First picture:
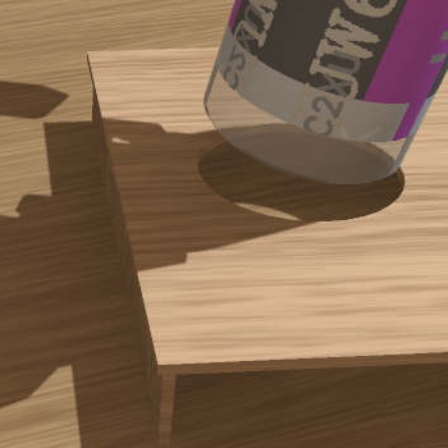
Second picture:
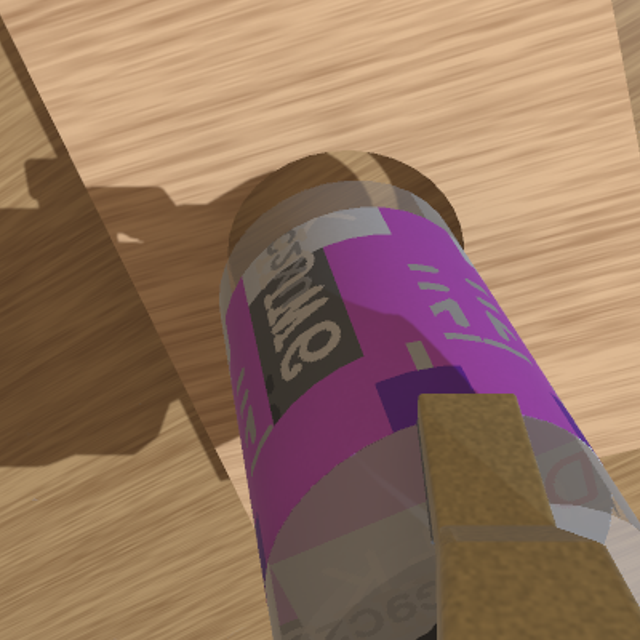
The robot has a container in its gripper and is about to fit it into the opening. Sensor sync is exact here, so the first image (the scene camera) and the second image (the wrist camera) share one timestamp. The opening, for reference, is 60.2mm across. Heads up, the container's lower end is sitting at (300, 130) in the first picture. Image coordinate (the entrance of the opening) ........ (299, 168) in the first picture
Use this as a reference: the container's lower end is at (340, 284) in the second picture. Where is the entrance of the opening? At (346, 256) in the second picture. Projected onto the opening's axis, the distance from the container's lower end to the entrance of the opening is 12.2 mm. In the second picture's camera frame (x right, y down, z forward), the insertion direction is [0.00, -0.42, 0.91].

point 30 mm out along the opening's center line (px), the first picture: (314, 72)

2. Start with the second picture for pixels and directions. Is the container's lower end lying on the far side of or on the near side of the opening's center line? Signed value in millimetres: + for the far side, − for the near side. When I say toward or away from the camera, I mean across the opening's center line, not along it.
0.2

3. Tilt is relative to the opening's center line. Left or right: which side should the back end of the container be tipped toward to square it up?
Left

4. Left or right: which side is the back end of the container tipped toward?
Right
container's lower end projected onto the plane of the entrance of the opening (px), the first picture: (294, 168)
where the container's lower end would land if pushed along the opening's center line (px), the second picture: (340, 257)
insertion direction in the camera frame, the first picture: [0.01, 0.80, 0.60]
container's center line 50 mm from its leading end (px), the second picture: (397, 432)

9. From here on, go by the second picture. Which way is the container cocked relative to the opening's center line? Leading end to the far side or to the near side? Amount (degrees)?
0°
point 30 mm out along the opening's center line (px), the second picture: (347, 329)
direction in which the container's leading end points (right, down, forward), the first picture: [-0.20, 0.75, 0.63]
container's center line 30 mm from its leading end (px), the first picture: (339, 34)
